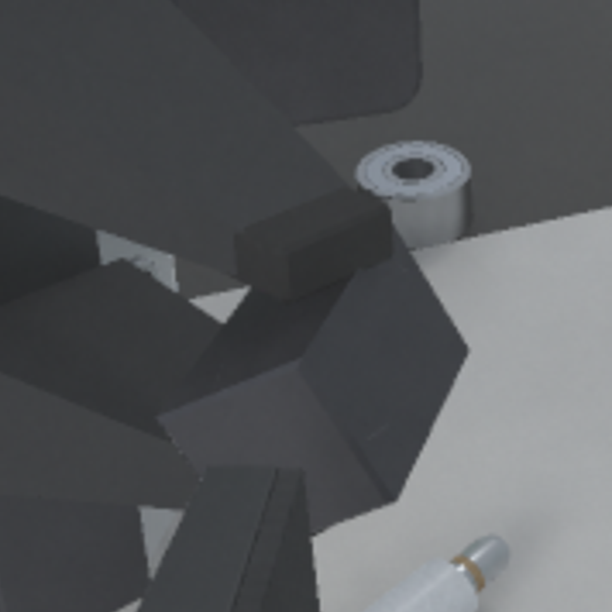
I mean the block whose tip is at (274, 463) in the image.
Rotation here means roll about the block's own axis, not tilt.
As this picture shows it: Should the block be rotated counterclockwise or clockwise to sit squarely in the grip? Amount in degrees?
29° clockwise

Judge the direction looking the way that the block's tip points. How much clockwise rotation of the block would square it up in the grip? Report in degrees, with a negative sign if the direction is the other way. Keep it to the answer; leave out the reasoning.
-29
